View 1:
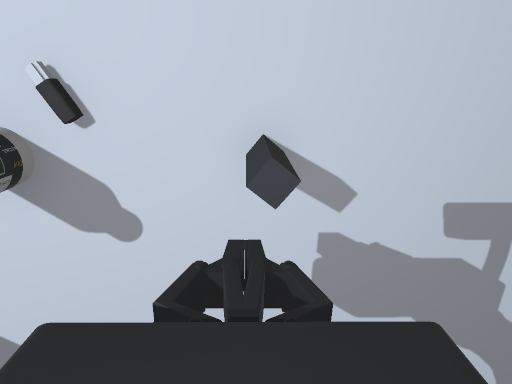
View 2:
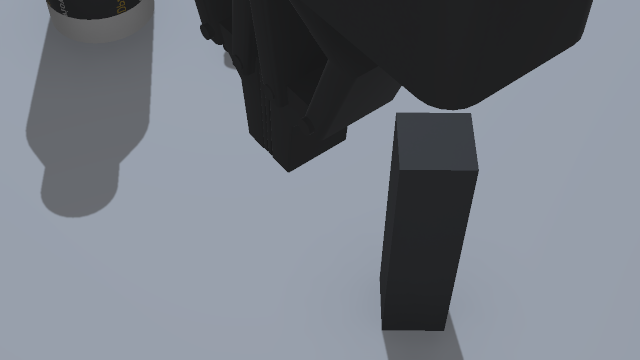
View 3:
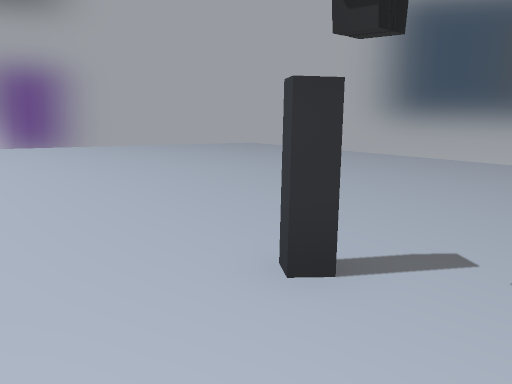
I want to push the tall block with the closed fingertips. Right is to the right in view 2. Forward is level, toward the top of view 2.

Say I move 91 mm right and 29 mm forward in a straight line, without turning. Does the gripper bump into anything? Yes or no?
No
